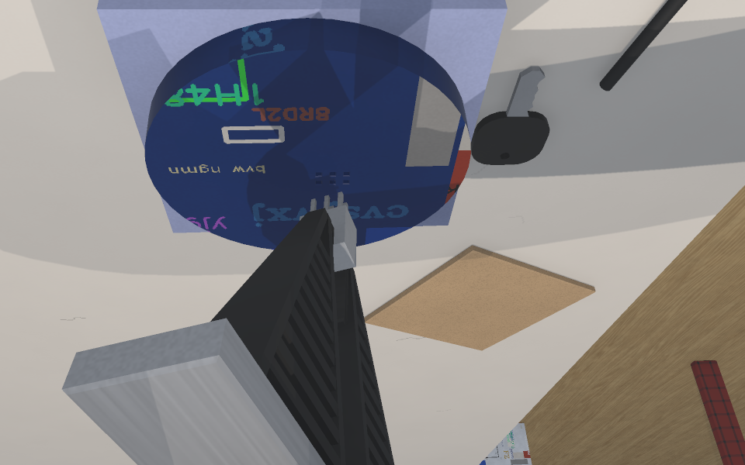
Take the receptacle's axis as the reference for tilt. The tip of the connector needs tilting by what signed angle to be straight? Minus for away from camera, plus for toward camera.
+17°
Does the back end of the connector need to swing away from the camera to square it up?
Yes
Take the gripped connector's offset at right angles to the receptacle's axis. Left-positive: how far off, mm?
1.0 mm
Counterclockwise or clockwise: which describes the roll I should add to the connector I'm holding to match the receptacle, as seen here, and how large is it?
Clockwise, 20°.
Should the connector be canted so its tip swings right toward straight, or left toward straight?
Left
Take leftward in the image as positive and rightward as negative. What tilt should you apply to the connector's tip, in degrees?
4°
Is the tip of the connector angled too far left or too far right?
Too far right
